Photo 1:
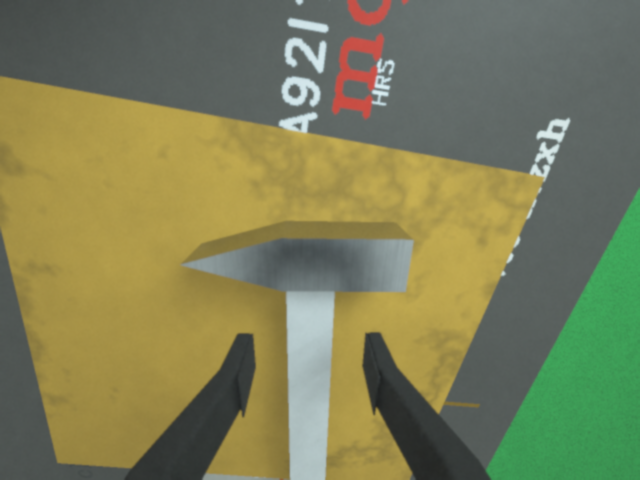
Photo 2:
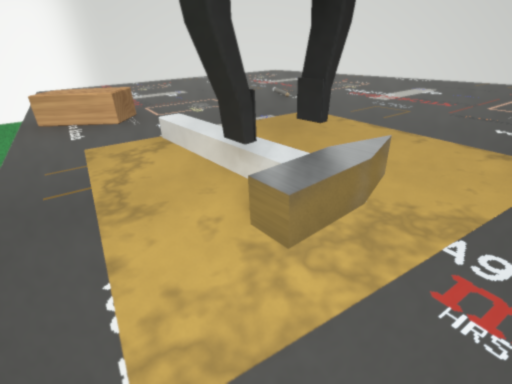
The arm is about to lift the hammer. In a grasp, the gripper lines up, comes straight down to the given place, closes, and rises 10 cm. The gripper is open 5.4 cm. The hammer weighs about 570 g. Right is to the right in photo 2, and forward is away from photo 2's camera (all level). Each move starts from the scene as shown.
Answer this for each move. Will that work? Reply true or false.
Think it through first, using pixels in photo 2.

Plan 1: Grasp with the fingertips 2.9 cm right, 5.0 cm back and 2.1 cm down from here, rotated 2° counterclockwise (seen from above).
Open fingertips: (310, 214) and (372, 177)
Their height above the table: 1.5 cm
Way in: a finger hits the hammer at (291, 182).
Answer: false

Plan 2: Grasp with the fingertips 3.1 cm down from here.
Open fingertips: (247, 186) and (306, 163)
Their height above the table: 0.5 cm
Way in: clear.
The fingers overlap it by 1.6 cm from their tips.
Width at the pads: 2.4 cm
Once gripped, the pads press on it head-on.
Weight: about 570 g
Center of mass: (310, 177), 2.9 cm horizontally from the middle of where it's gripped
The pads can hold that.
Answer: true
